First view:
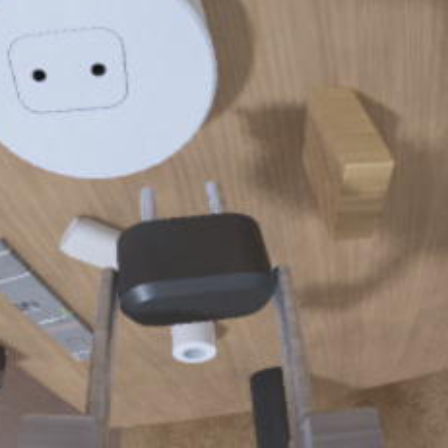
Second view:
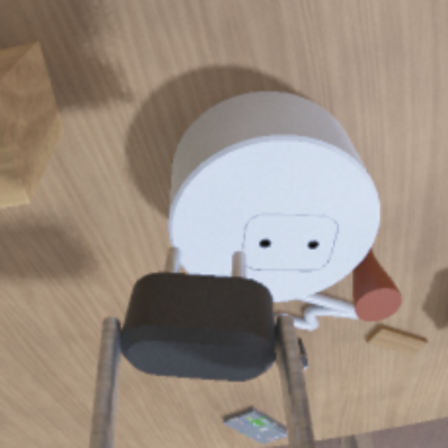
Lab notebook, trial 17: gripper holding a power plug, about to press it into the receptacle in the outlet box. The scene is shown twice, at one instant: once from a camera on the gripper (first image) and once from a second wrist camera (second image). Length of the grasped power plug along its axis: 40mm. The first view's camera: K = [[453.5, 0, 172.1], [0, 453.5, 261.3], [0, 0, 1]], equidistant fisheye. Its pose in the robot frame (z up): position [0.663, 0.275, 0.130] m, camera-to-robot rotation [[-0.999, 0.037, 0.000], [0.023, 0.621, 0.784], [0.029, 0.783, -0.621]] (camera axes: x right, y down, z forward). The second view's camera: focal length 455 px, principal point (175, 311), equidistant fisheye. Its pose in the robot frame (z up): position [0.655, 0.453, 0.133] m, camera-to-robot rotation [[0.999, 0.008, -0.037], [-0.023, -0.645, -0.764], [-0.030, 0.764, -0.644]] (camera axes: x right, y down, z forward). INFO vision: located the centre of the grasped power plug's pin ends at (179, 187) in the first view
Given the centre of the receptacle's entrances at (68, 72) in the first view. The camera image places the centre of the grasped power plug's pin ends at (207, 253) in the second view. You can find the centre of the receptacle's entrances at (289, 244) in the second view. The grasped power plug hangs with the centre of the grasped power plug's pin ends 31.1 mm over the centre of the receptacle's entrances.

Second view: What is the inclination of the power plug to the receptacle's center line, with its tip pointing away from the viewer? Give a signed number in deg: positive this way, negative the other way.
3

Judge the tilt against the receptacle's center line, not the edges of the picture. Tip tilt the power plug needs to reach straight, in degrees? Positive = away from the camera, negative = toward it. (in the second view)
-3°

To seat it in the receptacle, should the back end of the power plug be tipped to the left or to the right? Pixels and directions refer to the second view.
right

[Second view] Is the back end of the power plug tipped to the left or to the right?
left

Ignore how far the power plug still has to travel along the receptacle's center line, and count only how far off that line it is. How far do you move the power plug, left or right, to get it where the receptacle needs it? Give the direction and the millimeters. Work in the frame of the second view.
27.6 mm right

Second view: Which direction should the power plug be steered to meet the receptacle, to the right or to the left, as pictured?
It should be steered to the right.

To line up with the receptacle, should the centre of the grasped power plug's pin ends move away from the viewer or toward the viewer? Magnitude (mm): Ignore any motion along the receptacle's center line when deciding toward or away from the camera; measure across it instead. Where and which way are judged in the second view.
29.1 mm away
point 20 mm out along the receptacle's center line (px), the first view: (57, 105)
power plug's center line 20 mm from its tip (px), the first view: (189, 242)
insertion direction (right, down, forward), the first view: [-0.03, -0.78, 0.62]
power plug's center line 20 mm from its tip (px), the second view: (202, 301)
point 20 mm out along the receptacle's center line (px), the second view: (297, 281)
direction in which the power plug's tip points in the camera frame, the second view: [0.11, -0.73, 0.67]
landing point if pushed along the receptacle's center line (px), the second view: (205, 192)
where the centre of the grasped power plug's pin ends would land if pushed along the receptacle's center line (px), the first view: (176, 126)
